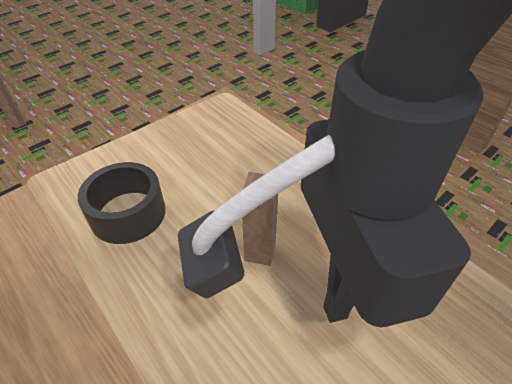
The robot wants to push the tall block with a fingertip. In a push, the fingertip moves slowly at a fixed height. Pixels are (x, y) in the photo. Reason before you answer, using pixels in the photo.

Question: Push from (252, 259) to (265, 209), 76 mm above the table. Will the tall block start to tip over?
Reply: Center of mass: (260, 222)
The push is 76 mm up, and the edge of the base is 17 mm past the center of mass.
Tipping takes table friction over about 0.2, and most tables have more.
Answer: Yes.
